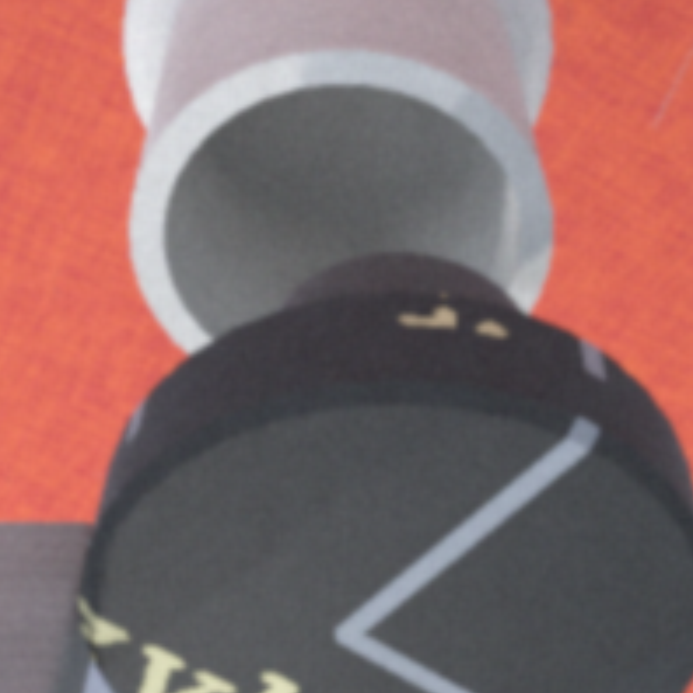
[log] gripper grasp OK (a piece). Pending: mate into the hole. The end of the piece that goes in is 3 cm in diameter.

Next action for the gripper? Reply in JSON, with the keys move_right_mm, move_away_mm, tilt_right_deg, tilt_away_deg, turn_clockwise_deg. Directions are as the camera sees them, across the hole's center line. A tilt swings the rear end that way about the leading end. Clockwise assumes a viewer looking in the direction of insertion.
{"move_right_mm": -4.2, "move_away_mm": -6.1, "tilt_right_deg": 2, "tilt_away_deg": 1, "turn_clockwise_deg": 0}

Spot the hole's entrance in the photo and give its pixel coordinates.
(343, 248)

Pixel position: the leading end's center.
(399, 371)

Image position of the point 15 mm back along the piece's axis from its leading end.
(399, 493)

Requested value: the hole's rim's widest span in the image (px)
357

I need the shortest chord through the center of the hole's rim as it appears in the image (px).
302

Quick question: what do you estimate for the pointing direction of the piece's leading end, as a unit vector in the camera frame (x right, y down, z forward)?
[0.00, -0.63, 0.78]

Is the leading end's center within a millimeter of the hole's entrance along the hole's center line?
no

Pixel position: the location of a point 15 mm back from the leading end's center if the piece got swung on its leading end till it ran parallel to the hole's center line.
(407, 496)

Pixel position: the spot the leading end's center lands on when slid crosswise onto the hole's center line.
(344, 313)

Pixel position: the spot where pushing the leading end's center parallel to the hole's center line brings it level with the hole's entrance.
(394, 305)
